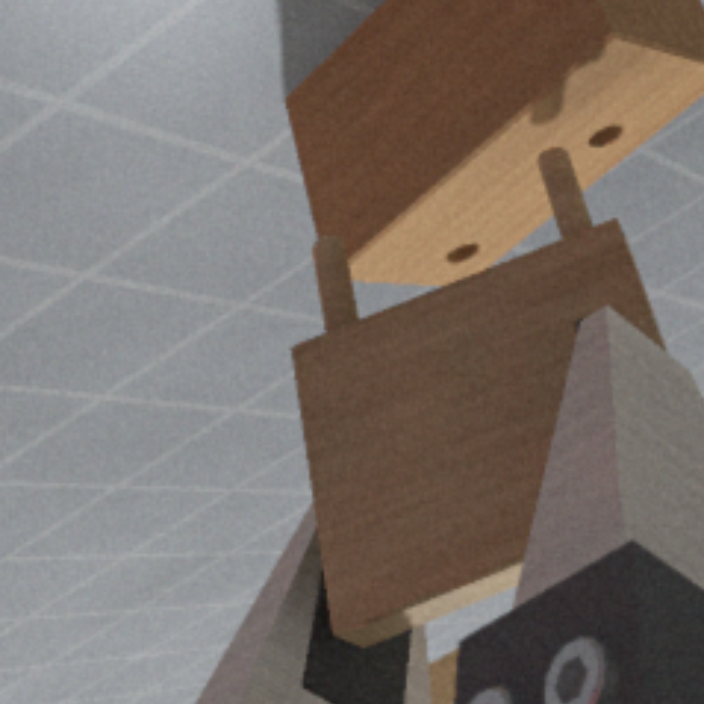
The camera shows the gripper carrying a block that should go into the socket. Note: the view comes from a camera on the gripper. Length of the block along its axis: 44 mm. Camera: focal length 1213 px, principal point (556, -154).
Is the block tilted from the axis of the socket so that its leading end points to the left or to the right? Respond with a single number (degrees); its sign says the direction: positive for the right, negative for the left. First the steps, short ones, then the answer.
Leading end at (439, 197)
30 mm back along its center line: (499, 432)
If it were straight, that would be at (513, 431)
The difference has a component of 13.1 px to the left
At about 9.04 px/mm, that's 13.1 / 9.04 = 1.4 mm
Its rear end leans asin(1.4 / 30) = 3° that way, so its leading end points to the right
Answer: 3
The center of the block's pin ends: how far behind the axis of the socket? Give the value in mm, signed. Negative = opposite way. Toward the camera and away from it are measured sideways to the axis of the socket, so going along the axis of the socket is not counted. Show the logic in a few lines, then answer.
Leading end at (439, 197), socket at (533, 196)
Gap along the axis ≈ 2.8 mm
Pushed straight in, it lands at (433, 178)
Its miss has a component of 52.8 px toward the viewer
Scale that way ≈ 3.23 px/mm
Offset = 52.8 / 3.23 = 16.3 mm
Answer: -16.3
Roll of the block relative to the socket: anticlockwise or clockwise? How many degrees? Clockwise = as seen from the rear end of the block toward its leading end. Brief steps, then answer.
Across its leading end, its midline runs from (312, 247) to (565, 147)
Matched to the socket, that would run from (357, 266) to (529, 121)
So it's rolled about 33° clockwise
Answer: 33 deg clockwise
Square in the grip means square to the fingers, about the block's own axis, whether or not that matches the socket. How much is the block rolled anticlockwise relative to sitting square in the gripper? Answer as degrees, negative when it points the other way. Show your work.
Across its leading end, its midline runs from (312, 247) to (565, 147)
Square in the fingers, that would run from (347, 265) to (538, 124)
So it's rolled about 27° clockwise
Answer: -27
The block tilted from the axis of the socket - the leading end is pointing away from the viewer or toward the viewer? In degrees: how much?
3 deg away
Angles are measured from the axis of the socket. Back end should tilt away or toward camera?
away
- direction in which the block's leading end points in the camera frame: [-0.29, -0.69, 0.67]
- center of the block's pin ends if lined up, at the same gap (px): (539, 214)
